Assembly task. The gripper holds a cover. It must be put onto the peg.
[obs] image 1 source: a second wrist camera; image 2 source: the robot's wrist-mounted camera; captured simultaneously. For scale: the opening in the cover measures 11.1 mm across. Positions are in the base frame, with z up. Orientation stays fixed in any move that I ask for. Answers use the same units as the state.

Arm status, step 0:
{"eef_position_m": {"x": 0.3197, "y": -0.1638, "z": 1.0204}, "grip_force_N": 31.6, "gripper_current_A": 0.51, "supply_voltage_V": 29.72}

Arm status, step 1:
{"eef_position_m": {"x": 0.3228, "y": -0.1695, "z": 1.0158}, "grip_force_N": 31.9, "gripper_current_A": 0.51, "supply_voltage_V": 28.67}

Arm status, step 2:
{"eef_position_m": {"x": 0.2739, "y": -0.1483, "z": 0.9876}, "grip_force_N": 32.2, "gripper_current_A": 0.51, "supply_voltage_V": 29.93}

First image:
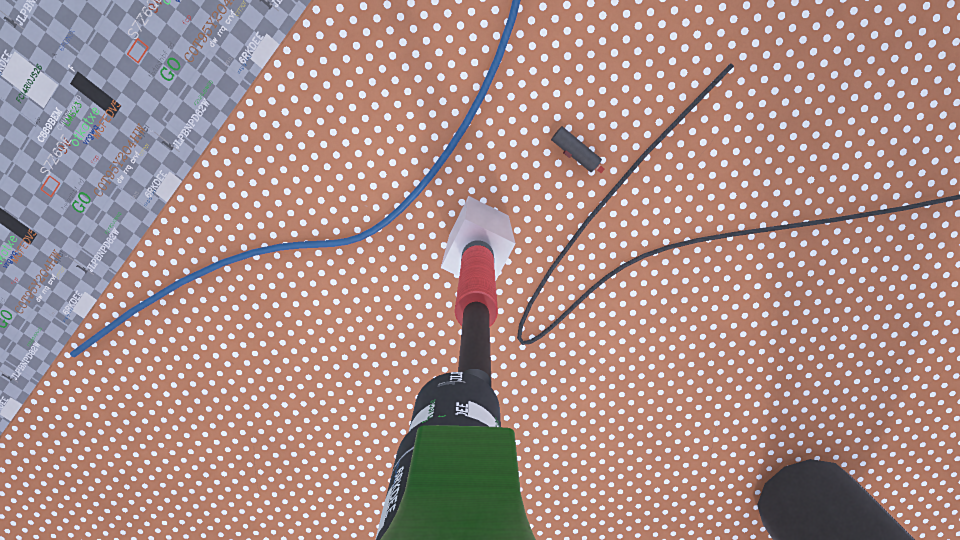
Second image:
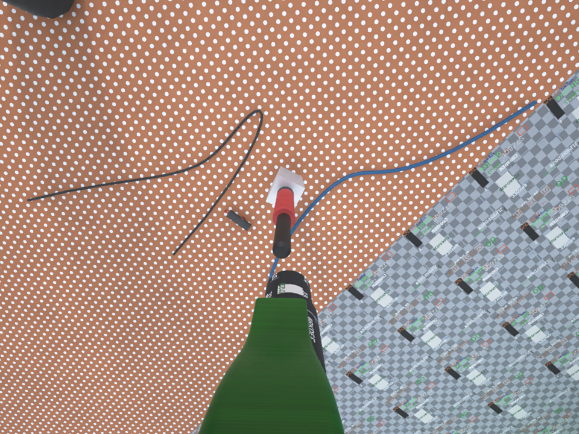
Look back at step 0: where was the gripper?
{"x": 0.3197, "y": -0.1638, "z": 1.0204}

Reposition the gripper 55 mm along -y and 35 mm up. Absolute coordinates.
{"x": 0.2739, "y": -0.2033, "z": 1.0226}

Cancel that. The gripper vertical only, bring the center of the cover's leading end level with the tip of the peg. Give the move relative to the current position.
{"x": 0.0000, "y": 0.0000, "z": -0.0254}
